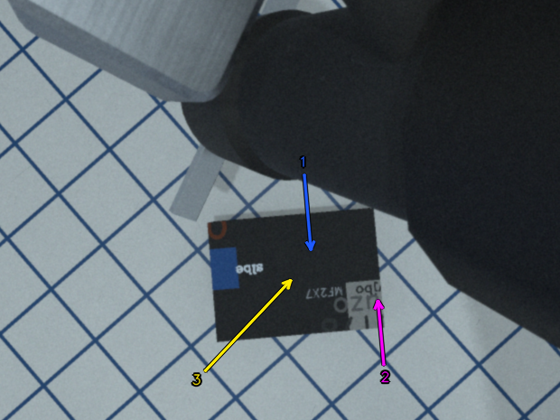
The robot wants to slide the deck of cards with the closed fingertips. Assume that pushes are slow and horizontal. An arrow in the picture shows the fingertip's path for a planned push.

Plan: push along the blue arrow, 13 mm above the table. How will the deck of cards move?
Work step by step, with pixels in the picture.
The push goes from (304, 174) to (310, 249).
In the picture, it goes mostly down.
The center of mass is at (295, 272).
The push's line passes right of the center of mass.
Pushing down, right of the center of mass, turns it clockwise.
Answer: It slides, and turns clockwise by about 20° (seen from above).
